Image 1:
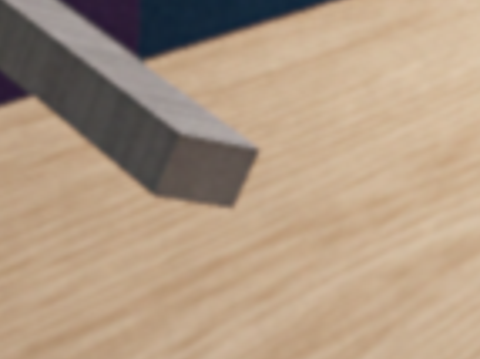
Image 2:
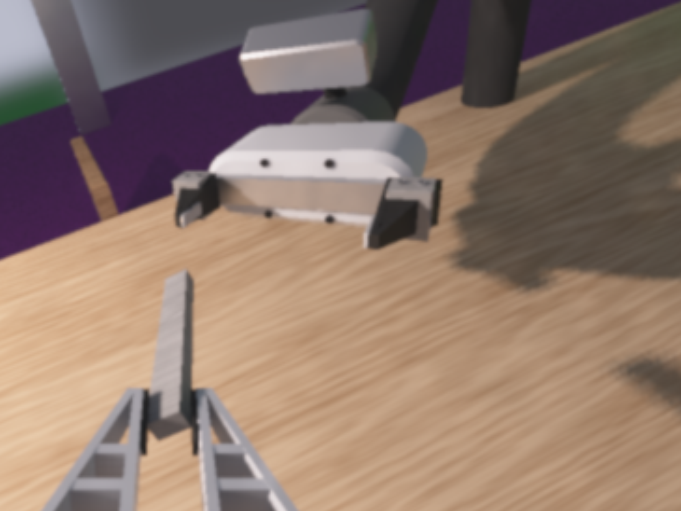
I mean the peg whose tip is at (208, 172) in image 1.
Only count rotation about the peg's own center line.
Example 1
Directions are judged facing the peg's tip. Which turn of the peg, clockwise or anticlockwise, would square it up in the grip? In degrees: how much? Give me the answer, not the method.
31° anticlockwise
